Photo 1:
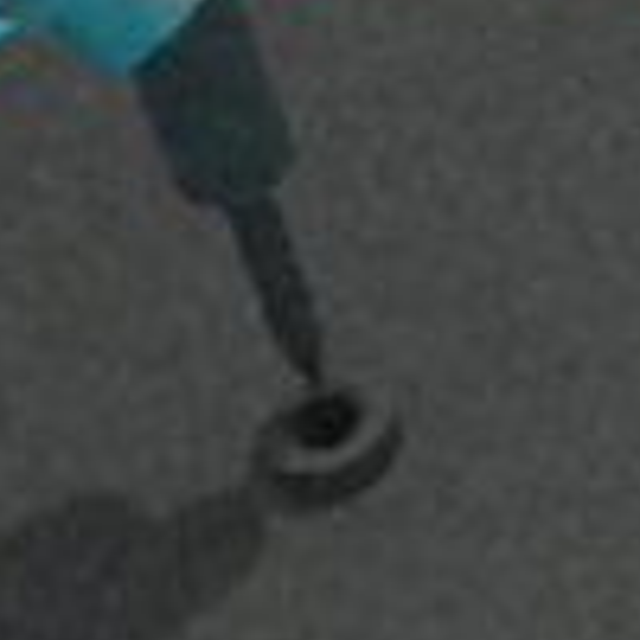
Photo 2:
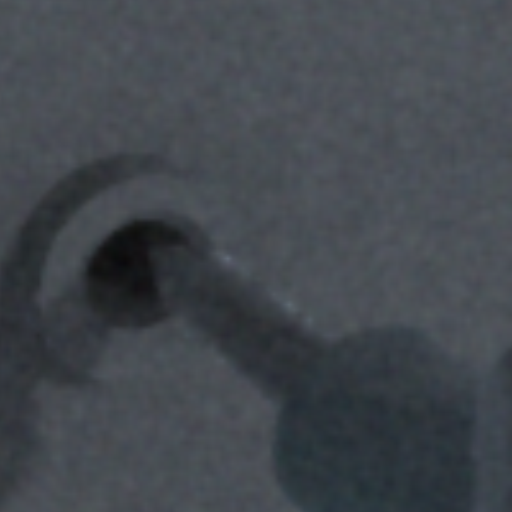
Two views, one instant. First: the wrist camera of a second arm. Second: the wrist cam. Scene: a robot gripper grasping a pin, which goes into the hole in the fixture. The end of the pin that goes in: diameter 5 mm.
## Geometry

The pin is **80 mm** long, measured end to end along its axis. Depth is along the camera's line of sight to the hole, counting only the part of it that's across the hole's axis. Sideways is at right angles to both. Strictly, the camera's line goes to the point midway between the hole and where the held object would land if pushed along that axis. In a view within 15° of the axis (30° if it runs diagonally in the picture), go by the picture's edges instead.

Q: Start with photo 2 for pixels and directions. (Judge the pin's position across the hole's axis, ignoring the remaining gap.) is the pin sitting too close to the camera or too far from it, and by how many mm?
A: too close to the camera, 1.9 mm

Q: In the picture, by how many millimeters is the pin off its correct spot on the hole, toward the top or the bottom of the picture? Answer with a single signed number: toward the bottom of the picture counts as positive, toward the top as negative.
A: -1.6 mm

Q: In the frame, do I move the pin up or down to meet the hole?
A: down
